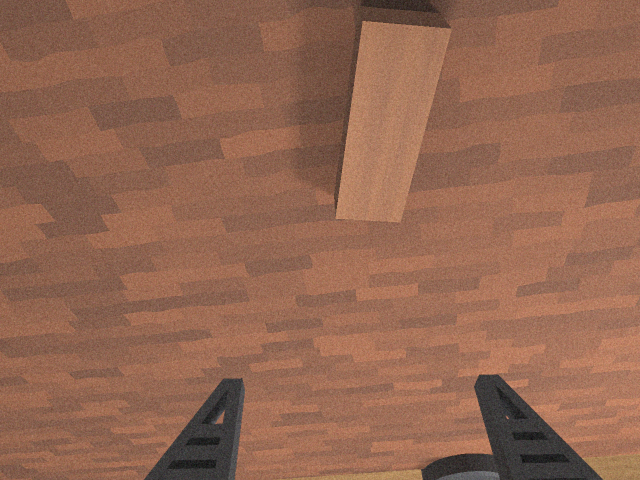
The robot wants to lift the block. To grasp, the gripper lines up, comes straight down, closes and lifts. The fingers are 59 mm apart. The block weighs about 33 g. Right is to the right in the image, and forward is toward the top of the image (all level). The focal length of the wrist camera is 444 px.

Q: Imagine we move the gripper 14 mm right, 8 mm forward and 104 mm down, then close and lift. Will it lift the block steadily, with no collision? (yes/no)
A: no

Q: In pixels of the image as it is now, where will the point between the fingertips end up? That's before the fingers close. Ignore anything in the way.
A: (374, 145)

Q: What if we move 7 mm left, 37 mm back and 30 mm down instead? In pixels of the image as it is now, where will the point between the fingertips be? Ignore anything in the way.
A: (329, 361)

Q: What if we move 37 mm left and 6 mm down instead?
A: (216, 362)

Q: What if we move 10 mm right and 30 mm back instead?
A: (387, 435)
